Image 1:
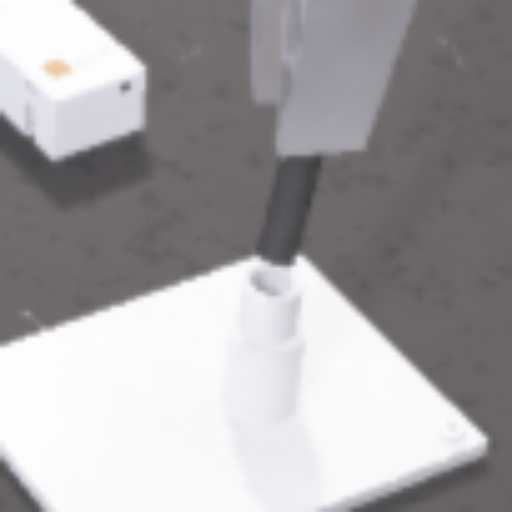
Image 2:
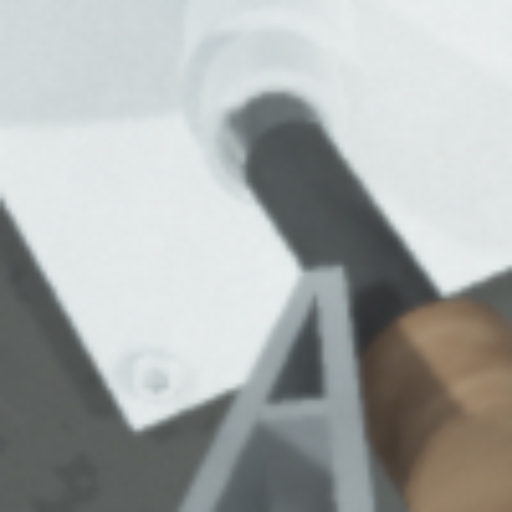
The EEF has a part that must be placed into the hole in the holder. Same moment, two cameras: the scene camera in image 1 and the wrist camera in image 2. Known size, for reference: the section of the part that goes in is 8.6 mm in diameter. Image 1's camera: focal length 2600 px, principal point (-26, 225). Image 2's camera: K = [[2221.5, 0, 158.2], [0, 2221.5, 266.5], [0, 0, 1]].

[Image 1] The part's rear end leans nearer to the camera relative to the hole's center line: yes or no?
No
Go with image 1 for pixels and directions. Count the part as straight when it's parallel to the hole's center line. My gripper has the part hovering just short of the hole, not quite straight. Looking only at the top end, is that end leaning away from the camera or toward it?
Away from the camera.
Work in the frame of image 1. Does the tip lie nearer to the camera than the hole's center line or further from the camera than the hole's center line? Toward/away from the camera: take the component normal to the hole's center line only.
Further
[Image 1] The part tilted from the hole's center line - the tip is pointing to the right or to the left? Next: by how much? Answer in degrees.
Left, 8°
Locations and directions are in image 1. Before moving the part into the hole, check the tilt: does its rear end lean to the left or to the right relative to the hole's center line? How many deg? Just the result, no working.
Right, 8°
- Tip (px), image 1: (275, 259)
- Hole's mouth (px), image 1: (272, 279)
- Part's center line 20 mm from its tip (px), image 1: (298, 170)
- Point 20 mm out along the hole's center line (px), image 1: (280, 204)
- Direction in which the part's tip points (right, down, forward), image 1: [-0.20, 0.93, 0.31]
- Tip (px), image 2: (288, 162)
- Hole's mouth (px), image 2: (275, 141)
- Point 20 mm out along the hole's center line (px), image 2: (280, 226)
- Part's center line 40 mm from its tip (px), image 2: (480, 442)
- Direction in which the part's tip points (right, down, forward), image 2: [-0.31, -0.56, 0.77]
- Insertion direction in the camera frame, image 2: [0.03, -0.40, 0.92]
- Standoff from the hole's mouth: 4.4 mm
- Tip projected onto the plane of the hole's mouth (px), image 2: (287, 144)
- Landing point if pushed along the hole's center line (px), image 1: (273, 275)
